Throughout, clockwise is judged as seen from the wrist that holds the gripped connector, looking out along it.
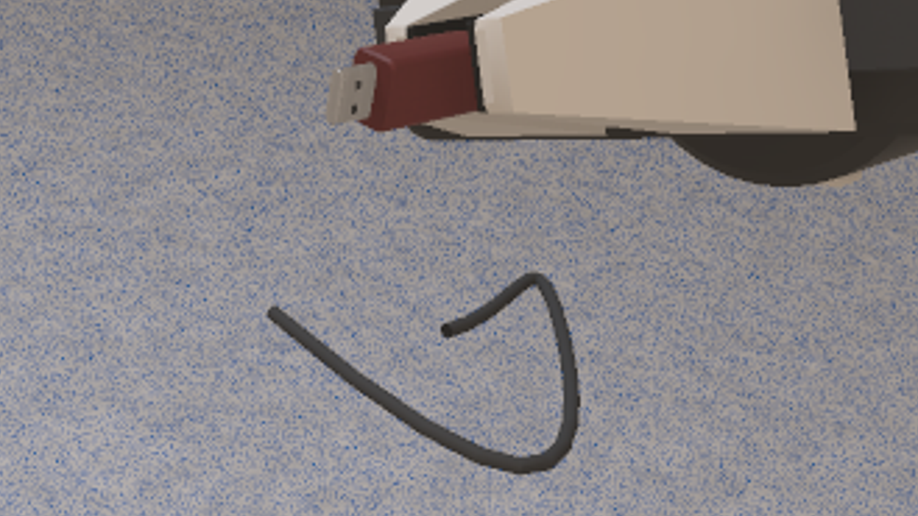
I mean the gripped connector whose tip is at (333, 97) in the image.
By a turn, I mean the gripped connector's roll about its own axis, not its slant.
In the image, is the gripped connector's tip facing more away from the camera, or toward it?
Toward
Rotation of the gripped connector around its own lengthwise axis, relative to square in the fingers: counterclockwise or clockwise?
Counterclockwise
